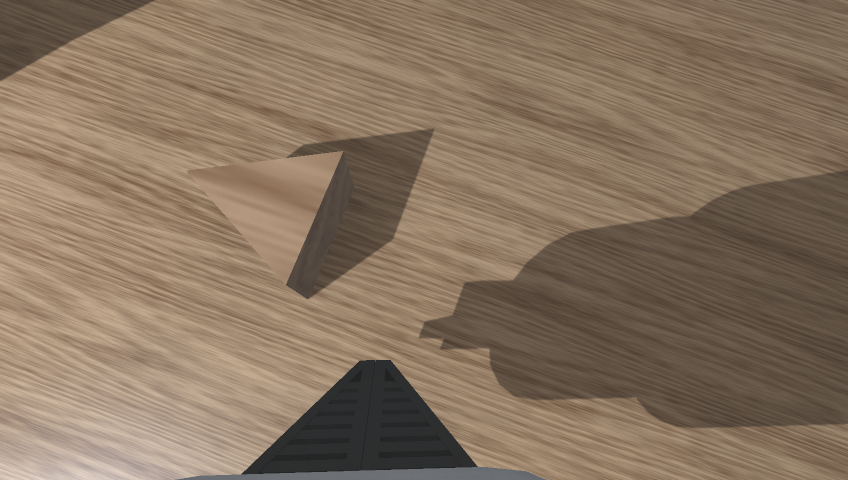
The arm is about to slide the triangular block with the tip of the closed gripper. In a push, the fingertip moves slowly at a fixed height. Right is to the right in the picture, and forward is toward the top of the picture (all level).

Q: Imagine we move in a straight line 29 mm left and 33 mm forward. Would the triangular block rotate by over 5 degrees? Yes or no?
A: Yes

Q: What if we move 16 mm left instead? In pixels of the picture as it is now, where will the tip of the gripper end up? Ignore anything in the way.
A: (325, 367)

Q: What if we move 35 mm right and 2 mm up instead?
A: (486, 367)

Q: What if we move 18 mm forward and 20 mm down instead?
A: (380, 315)

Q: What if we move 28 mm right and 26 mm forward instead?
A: (462, 285)

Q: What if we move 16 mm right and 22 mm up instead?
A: (427, 368)
